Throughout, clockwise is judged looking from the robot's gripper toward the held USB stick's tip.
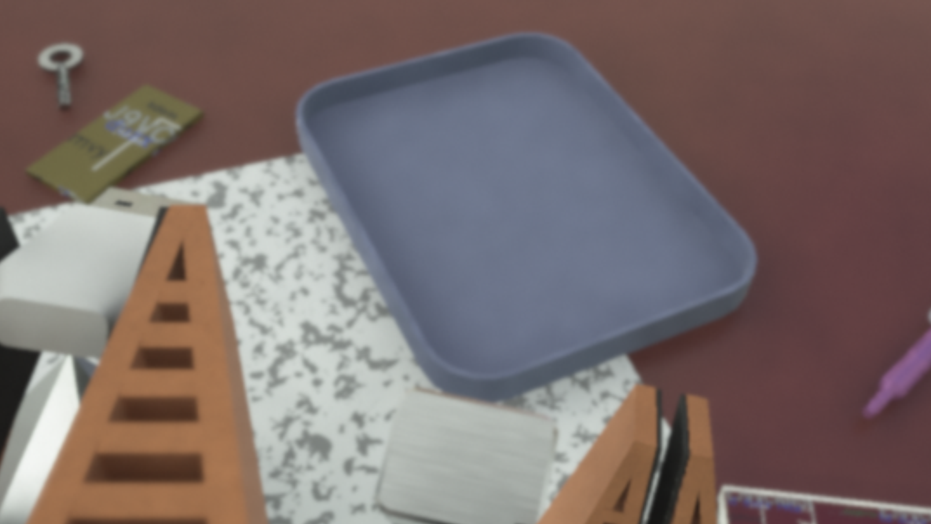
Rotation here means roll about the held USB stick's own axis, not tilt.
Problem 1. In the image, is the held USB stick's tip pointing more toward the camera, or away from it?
away

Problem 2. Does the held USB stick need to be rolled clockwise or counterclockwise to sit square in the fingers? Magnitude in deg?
counterclockwise, 11°
